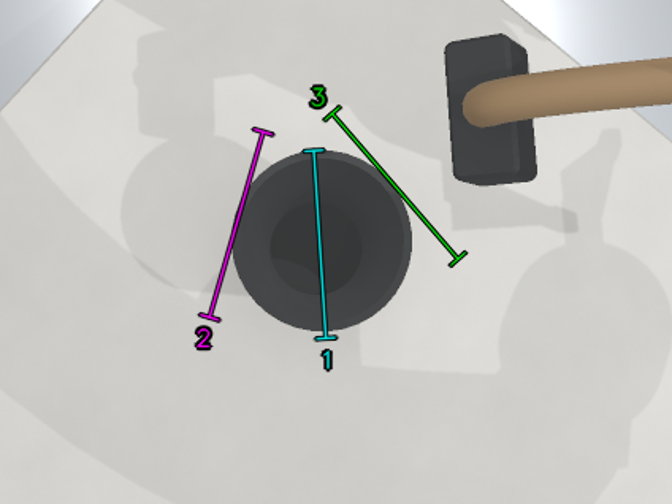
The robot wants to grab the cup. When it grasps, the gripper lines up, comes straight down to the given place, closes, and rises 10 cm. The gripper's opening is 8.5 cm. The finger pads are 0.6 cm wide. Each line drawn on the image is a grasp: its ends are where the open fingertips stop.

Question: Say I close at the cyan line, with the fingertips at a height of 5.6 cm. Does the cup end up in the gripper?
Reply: Yes.
